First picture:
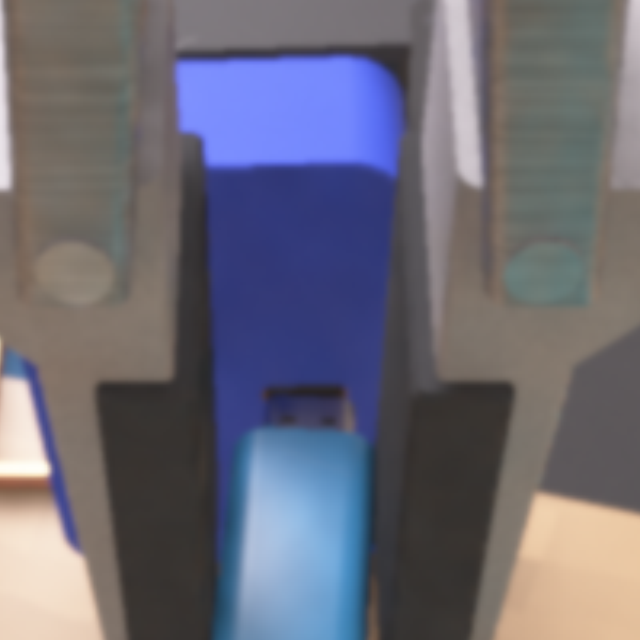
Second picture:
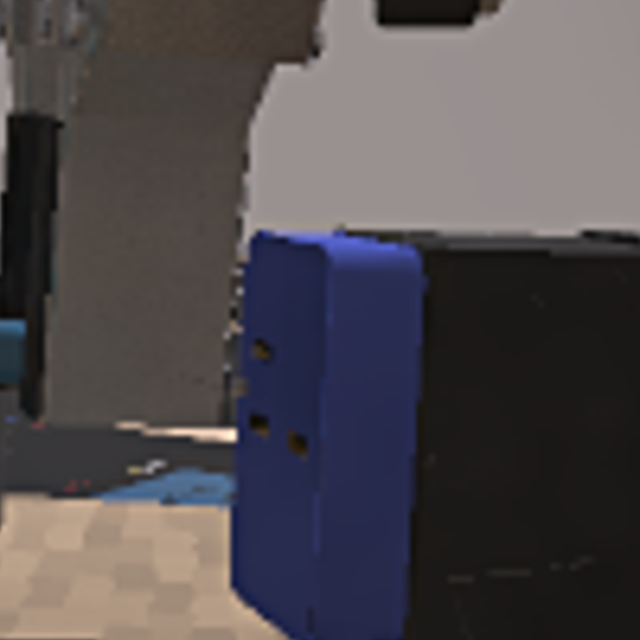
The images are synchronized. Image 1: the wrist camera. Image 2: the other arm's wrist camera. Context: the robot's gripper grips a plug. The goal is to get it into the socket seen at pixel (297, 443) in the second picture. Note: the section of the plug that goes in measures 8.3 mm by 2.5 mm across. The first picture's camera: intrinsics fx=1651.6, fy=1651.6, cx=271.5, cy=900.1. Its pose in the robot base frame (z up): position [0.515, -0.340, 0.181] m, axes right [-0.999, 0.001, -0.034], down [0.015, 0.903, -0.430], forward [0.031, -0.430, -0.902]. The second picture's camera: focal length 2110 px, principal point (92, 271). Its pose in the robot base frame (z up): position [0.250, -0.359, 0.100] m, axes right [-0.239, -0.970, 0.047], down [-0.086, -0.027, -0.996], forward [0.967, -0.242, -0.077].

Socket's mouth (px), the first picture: (304, 394)
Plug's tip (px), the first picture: (310, 406)
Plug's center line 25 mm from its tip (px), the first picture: (292, 611)
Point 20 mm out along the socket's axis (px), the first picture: (306, 560)
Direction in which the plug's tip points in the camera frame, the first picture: [0.07, -0.85, 0.53]
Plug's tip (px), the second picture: (240, 385)
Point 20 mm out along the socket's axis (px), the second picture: (154, 442)
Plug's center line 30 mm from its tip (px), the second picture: (19, 353)
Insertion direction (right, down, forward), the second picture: [0.97, 0.03, 0.24]
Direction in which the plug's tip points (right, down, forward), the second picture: [0.97, 0.15, 0.18]
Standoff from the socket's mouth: 8.6 mm
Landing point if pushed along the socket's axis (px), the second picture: (302, 385)
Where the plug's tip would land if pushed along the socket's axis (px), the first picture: (309, 334)
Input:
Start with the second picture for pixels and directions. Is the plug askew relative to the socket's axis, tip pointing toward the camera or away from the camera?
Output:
Toward
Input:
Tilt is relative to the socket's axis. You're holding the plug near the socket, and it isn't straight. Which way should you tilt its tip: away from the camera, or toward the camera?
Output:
away
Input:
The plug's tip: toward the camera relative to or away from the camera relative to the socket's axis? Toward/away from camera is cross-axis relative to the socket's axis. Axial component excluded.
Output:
Toward
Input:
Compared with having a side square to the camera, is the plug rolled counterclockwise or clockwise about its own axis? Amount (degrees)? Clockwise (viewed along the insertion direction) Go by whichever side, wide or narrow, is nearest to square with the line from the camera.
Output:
Hard to tell from this view: probably between 37° clockwise and 11° counterclockwise. I'd look again from closer, or from another side.
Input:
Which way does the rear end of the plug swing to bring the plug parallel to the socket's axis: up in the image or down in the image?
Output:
Down
